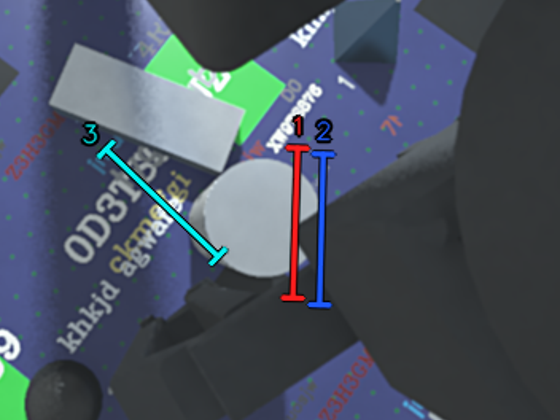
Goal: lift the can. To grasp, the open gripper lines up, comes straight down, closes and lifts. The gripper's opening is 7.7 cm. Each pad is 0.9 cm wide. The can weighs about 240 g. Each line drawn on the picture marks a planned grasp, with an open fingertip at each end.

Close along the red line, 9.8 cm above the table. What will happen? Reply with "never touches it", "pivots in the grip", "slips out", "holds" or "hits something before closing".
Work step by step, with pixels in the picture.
Open fingertips: (292, 297) and (297, 148)
Way in: clear.
The fingers overlap it by 3.6 cm from their tips.
They meet a corner or a slope.
That's too steep for friction to hold.
Answer: slips out
